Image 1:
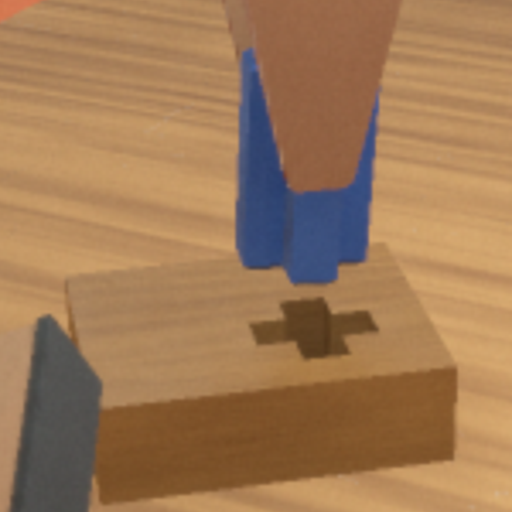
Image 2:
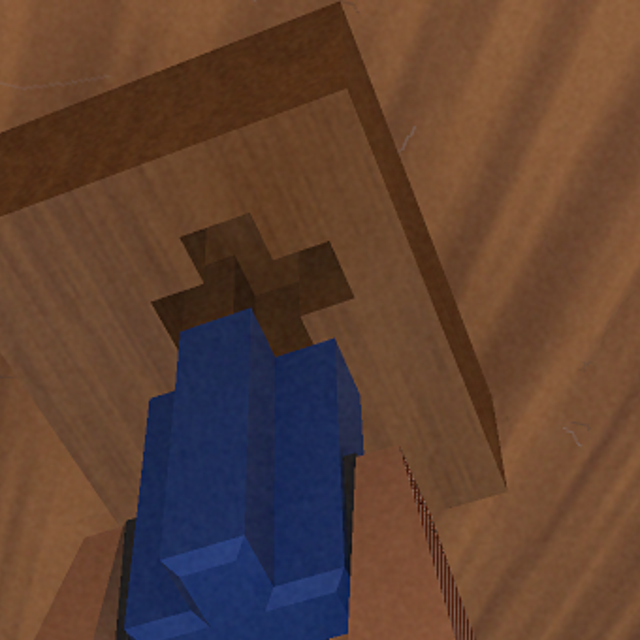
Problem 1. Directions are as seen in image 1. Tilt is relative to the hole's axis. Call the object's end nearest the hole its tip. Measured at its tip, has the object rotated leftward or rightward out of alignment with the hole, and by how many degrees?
Leftward, 3.6°
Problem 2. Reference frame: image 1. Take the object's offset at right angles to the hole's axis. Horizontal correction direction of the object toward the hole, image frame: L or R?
R
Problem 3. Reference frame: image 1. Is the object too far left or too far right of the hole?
left
